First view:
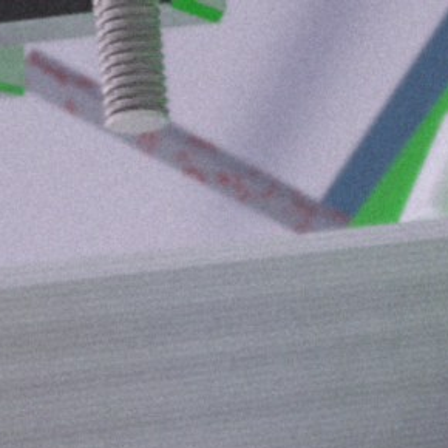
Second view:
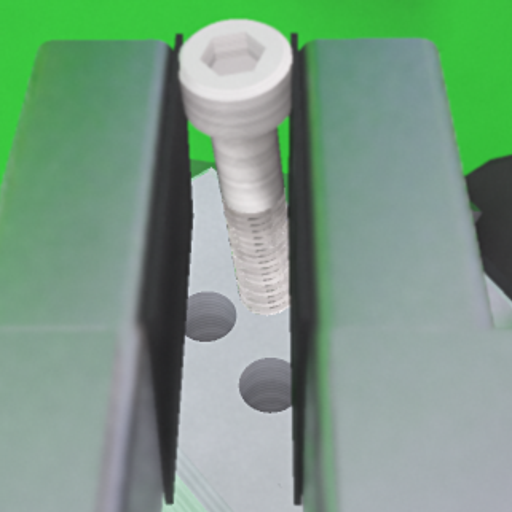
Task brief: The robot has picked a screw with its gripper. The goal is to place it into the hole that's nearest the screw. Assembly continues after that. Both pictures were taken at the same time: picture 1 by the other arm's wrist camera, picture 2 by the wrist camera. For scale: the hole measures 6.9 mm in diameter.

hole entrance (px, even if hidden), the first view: (121,267)
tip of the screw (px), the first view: (138,125)
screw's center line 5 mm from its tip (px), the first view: (132,67)
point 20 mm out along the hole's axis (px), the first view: (90,42)
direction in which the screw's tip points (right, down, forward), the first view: [0.10, 0.99, 0.04]
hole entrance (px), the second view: (270,384)
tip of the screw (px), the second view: (267,292)
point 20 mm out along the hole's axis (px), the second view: (267,276)
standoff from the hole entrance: 0.0120 m
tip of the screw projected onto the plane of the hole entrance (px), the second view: (269,355)
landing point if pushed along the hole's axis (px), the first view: (156,261)

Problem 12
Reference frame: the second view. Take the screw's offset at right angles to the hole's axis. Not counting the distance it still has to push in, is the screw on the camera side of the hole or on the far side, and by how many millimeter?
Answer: On the far side, 3.7 mm.

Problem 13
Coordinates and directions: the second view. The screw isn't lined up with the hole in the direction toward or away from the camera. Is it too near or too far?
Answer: Too far

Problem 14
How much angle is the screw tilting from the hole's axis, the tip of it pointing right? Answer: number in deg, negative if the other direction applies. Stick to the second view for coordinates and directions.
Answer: 4

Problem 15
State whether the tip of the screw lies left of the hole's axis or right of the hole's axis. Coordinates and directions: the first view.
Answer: right
